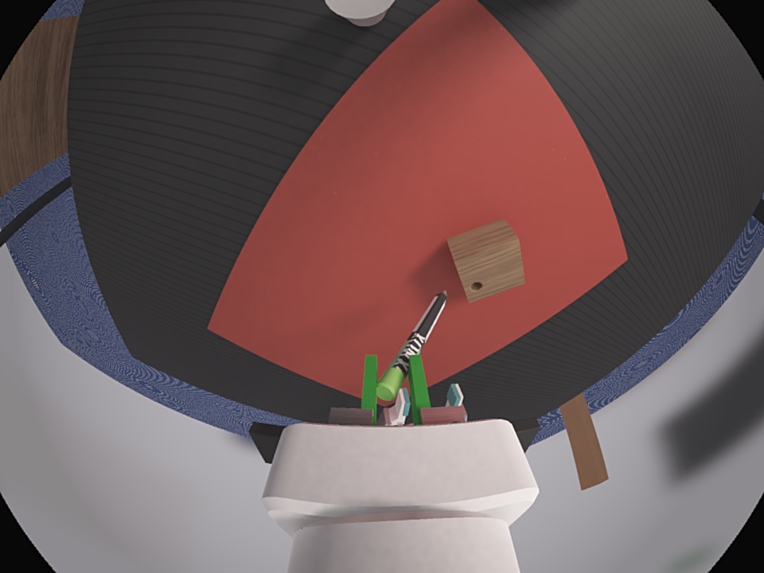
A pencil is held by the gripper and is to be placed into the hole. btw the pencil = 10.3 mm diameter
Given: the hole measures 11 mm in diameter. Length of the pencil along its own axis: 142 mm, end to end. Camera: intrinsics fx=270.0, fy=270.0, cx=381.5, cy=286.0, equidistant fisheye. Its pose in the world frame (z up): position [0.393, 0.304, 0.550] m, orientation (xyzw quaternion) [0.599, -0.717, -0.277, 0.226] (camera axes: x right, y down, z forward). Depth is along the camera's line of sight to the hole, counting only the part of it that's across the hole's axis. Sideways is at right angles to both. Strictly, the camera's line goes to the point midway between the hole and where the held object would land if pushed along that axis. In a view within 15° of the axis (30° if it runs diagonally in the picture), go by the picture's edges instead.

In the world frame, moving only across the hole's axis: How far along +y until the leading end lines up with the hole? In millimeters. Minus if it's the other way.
-31.7

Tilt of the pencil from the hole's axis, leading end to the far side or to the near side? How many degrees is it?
Far side, 29 degrees

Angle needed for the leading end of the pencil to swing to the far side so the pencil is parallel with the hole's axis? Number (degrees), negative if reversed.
-29

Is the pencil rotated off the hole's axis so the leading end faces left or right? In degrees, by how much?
Right, 12 degrees

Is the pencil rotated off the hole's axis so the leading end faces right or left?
Right

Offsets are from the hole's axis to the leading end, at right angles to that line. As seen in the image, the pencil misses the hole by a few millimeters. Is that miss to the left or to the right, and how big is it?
To the left, 28.3 mm

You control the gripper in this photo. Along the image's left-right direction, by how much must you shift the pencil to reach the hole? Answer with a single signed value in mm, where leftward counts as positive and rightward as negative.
-28.3 mm

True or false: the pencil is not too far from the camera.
True

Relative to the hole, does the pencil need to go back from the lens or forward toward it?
Back from the lens, 17.7 mm.

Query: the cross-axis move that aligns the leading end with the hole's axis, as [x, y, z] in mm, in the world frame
[-10.6, -31.7, 0.0]

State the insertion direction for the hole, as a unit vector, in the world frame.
[0.00, 0.00, -1.00]

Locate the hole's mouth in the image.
[476, 287]

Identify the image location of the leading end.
[445, 290]

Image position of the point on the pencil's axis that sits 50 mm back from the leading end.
[433, 312]

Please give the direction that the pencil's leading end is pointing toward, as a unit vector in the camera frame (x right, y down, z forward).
[0.39, -0.31, 0.87]

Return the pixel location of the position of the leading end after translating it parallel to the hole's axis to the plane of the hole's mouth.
[443, 283]

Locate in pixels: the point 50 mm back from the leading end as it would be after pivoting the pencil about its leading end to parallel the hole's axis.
[455, 334]

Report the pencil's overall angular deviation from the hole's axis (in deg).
31 degrees
